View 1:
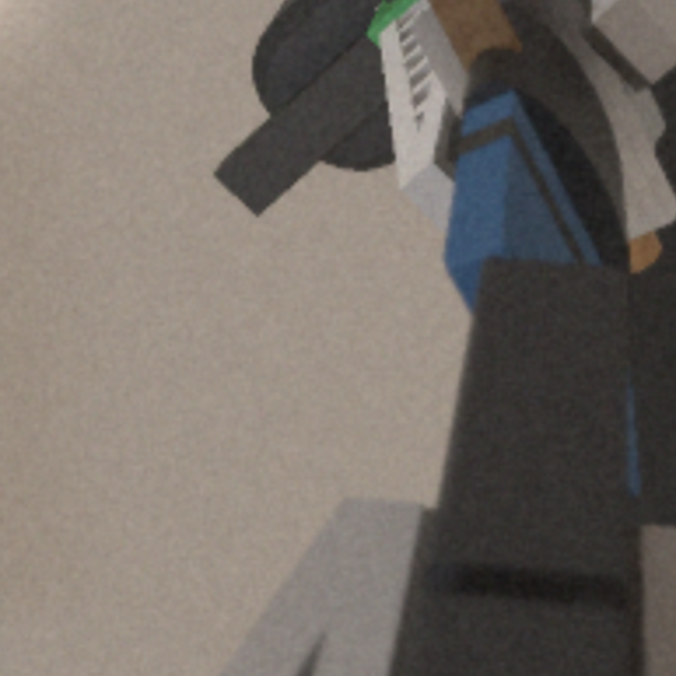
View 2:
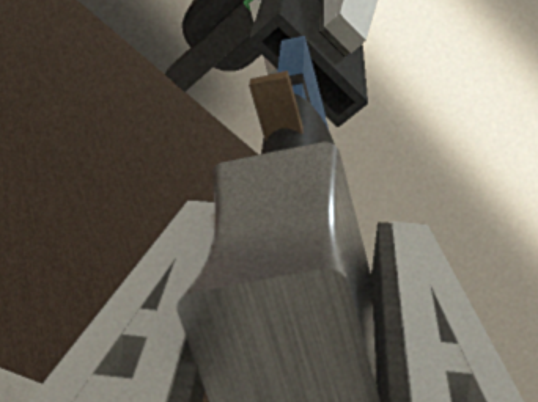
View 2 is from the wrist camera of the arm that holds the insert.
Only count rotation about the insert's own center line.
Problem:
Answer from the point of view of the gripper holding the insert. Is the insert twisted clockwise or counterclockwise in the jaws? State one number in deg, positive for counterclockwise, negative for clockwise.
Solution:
+18
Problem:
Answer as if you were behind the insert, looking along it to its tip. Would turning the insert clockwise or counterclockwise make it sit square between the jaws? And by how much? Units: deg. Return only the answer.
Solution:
clockwise, 18°
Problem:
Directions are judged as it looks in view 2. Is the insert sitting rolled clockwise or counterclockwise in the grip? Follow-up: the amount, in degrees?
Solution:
counterclockwise, 18°
